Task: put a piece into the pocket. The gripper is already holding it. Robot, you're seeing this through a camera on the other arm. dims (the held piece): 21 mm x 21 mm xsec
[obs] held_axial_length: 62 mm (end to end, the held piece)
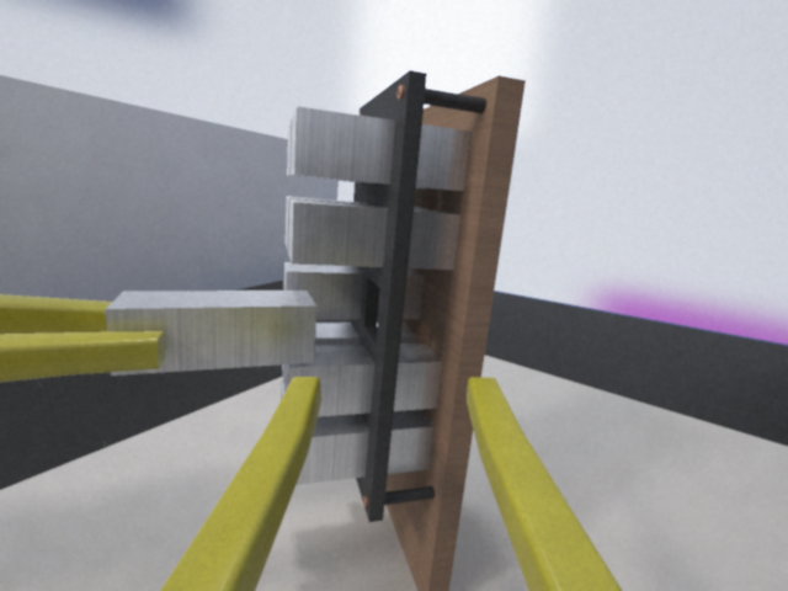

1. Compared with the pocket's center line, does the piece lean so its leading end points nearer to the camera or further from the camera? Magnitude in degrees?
Further, 3°

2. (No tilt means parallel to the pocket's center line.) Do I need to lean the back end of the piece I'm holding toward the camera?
No.

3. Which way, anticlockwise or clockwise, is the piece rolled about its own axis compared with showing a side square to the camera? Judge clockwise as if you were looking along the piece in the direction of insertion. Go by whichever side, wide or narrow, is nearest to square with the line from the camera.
Clockwise

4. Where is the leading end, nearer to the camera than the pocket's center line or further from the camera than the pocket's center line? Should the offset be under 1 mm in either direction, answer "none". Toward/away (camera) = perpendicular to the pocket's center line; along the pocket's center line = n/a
Nearer

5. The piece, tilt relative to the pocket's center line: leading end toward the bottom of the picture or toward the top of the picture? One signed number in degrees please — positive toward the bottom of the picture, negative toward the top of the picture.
-1

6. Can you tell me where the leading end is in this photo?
(310, 324)

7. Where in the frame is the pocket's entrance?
(371, 309)

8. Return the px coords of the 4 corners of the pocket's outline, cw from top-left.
(367, 276), (381, 289), (376, 344), (364, 326)

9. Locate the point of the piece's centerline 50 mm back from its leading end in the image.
(158, 329)

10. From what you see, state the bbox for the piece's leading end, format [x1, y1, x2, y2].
[305, 290, 317, 362]

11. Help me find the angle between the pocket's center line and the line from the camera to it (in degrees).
76°

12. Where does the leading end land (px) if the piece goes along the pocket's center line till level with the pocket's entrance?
(375, 324)

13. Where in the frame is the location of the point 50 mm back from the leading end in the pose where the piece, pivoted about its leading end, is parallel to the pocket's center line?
(160, 326)
